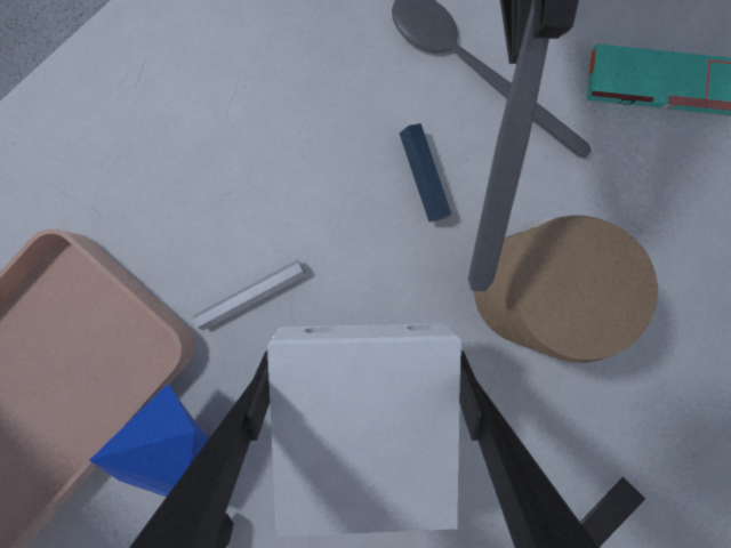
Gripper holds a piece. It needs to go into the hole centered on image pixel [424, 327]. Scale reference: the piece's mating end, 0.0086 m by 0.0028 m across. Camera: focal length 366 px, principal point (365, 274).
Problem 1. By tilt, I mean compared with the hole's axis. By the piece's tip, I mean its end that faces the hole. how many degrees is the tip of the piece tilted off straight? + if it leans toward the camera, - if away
-19.0°
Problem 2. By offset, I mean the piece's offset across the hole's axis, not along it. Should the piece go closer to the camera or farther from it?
Farther
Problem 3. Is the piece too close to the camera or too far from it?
Too close
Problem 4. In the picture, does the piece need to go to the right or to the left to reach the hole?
It needs to go to the left.
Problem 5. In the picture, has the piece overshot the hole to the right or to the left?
It has overshot to the right.
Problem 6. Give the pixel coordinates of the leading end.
(478, 289)
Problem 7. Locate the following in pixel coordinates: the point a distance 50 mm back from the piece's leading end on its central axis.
(515, 128)
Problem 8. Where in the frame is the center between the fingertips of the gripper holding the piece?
(537, 47)
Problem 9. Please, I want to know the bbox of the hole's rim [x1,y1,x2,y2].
[407, 325, 441, 330]
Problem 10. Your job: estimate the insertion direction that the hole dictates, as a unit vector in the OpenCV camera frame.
[0.01, 0.99, 0.12]
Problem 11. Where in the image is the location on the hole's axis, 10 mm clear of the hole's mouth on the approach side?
(424, 303)
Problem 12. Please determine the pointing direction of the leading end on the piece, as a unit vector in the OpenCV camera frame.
[-0.06, 0.89, 0.46]
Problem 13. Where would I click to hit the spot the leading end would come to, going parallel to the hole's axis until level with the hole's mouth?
(477, 346)
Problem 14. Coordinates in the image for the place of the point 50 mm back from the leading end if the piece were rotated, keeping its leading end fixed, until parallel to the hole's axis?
(482, 132)
